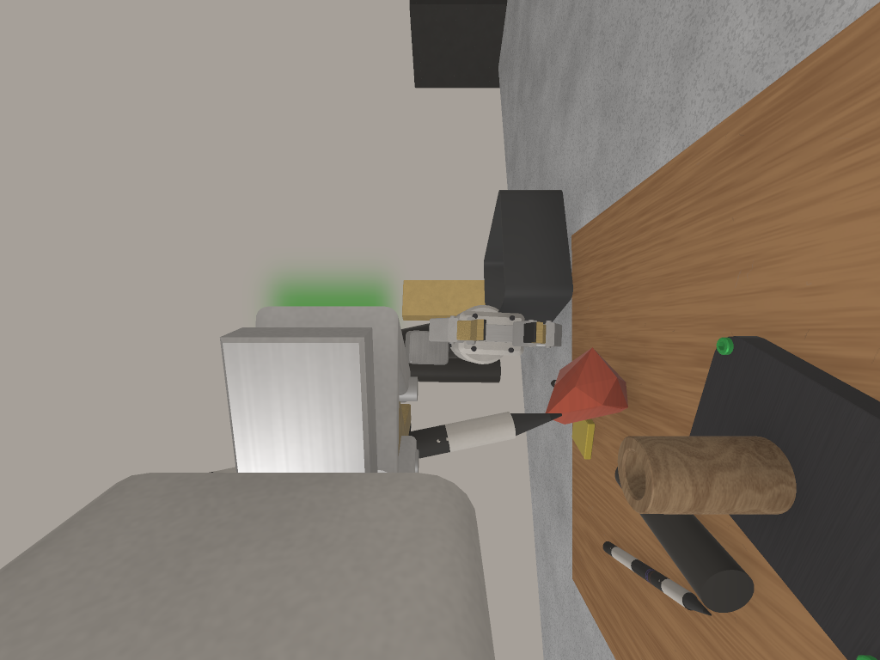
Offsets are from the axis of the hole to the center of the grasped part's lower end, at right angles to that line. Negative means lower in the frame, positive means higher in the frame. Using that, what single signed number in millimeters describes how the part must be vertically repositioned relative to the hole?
-16.8 mm

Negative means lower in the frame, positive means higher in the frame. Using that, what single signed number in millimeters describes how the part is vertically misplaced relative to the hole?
+16.8 mm

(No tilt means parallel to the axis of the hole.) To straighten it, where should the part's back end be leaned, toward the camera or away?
It should be leaned away from the camera.

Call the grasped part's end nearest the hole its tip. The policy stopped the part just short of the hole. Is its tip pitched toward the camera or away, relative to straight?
Its tip is pitched away from the camera.

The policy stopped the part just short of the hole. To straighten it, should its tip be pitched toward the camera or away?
Its tip should be pitched toward the camera.

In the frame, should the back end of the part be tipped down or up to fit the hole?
up

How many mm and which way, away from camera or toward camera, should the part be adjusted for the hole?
30.4 mm away from the camera.
